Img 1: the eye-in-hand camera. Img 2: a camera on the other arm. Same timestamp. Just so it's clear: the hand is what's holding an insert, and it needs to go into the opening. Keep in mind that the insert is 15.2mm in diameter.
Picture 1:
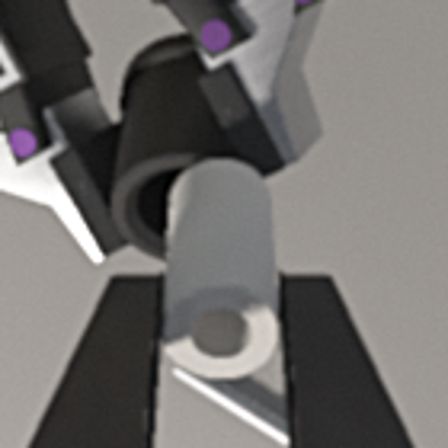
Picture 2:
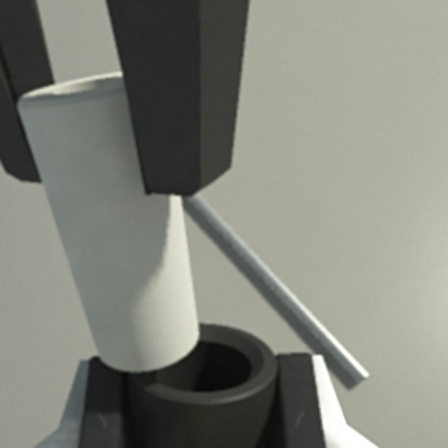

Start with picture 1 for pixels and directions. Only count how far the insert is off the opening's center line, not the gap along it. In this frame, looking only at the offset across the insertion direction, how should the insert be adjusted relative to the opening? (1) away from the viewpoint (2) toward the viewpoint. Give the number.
1
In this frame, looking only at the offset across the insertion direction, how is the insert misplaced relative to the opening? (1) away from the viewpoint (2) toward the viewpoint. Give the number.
2
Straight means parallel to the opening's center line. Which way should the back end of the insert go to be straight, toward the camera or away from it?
Away from the camera, by 10°.
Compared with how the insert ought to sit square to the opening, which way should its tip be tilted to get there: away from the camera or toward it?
Toward it
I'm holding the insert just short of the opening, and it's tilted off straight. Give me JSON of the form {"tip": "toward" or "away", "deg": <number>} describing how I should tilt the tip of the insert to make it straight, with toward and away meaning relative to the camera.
{"tip": "toward", "deg": 10}
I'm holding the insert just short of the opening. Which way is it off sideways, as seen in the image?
Right.
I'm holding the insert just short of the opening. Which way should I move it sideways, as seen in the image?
Left.
